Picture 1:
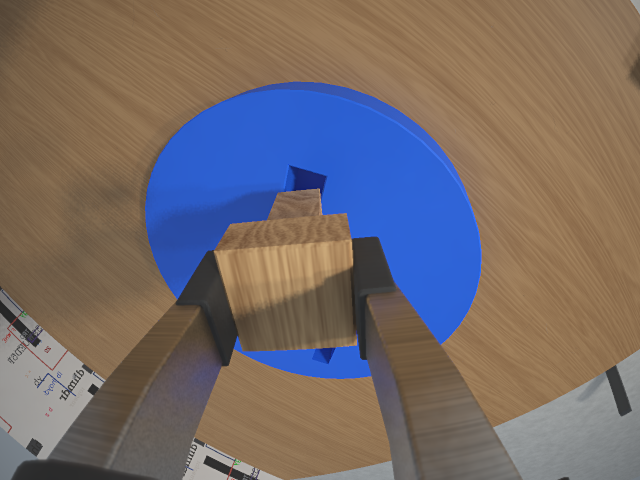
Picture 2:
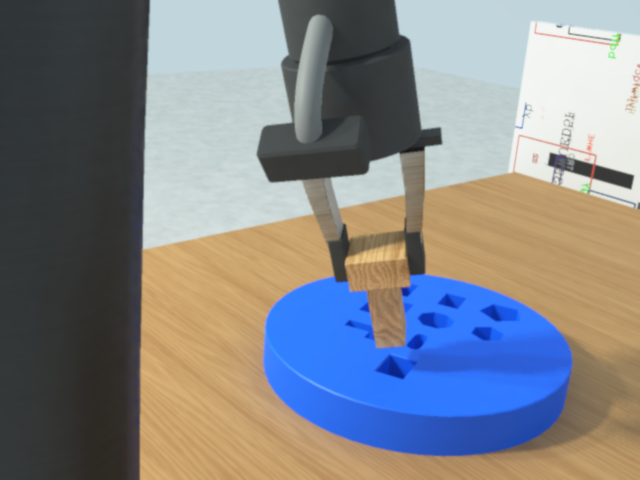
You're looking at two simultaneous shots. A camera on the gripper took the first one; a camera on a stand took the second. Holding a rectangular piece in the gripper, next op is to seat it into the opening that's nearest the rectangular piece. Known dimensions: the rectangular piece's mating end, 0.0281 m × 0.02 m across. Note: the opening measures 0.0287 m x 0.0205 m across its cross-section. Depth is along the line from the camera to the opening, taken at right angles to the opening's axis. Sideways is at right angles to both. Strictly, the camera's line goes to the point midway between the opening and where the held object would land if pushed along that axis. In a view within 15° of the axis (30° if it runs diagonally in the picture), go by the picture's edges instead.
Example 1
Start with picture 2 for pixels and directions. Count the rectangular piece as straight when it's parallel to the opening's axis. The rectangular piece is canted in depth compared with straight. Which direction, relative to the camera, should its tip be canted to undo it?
Toward the camera

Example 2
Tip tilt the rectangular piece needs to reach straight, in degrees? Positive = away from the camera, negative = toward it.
-7.7°

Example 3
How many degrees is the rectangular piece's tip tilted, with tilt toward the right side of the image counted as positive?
12.8°

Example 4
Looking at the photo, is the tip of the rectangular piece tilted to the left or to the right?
To the right.

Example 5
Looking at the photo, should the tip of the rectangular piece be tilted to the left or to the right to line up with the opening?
To the left.

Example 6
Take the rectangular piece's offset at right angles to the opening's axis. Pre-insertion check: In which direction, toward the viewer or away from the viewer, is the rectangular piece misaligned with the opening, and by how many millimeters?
Away from the viewer, 2.0 mm

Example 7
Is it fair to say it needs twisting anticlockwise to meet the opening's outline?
No

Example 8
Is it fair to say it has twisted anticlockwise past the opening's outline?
Yes

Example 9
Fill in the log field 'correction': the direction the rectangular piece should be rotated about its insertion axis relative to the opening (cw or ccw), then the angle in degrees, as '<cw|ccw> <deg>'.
cw 19.0

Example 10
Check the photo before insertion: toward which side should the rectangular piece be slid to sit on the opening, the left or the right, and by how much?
The right, 5.6 mm

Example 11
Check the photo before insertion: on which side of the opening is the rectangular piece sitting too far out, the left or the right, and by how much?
The left, 5.6 mm
